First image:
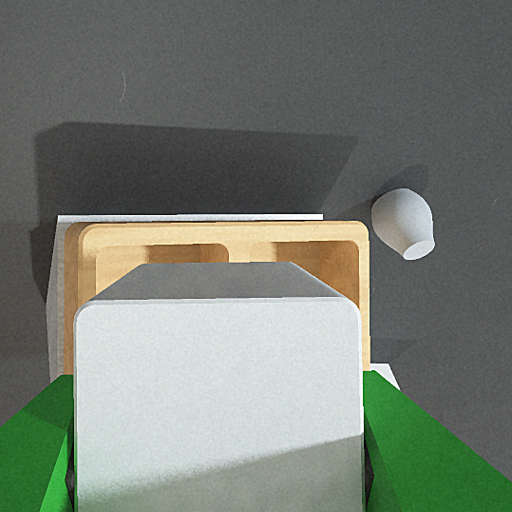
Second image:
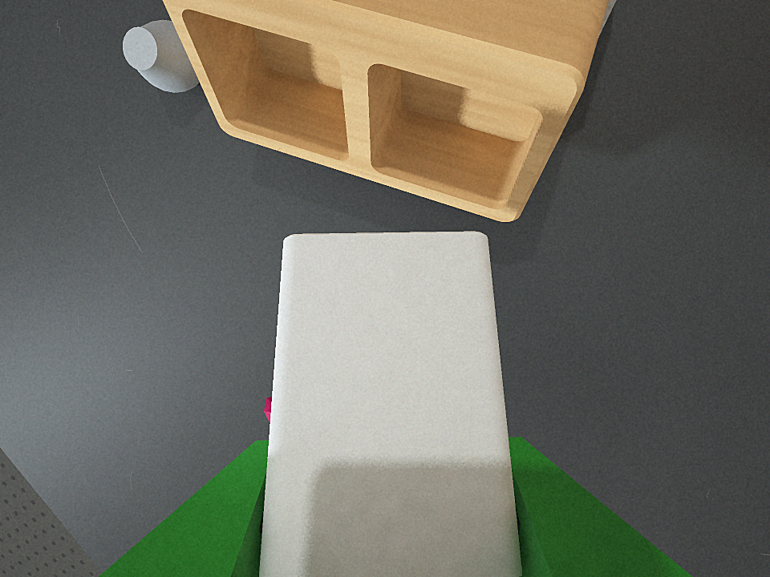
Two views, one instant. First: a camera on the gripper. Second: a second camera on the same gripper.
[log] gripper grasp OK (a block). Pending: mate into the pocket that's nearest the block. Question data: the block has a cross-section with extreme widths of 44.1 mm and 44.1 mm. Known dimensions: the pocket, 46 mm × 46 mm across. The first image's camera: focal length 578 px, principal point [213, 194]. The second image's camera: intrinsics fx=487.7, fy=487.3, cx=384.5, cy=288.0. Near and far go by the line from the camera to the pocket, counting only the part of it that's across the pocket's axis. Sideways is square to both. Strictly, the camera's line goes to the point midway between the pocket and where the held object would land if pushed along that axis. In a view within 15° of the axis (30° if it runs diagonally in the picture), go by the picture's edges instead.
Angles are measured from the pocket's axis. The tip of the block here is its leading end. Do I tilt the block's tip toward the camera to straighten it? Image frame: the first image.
Yes.

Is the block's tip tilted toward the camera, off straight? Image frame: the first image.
No.

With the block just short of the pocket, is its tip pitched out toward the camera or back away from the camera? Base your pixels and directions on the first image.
Back away from the camera

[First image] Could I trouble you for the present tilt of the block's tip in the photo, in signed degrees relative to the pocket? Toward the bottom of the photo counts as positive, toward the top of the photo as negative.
-11.1°

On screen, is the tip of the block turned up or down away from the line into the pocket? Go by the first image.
up

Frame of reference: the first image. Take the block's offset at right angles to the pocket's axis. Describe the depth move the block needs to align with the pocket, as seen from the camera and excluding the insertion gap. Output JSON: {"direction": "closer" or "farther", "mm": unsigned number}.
{"direction": "closer", "mm": 1.9}

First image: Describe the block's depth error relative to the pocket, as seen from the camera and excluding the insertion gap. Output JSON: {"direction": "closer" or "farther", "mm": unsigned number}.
{"direction": "farther", "mm": 1.9}

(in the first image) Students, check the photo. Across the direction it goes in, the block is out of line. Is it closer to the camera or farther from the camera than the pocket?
Farther
